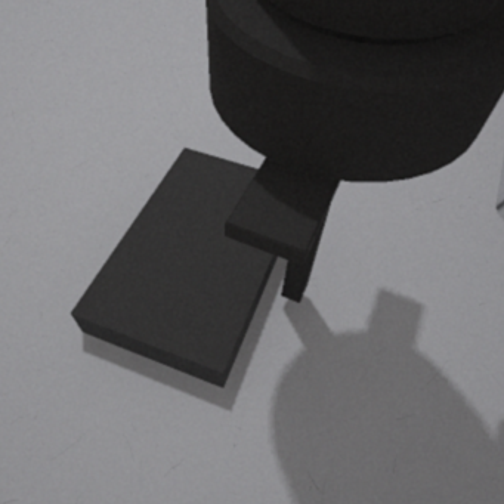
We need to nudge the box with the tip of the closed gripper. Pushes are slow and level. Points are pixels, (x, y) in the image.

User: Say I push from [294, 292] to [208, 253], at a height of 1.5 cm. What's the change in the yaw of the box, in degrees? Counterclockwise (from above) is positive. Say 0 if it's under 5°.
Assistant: 0
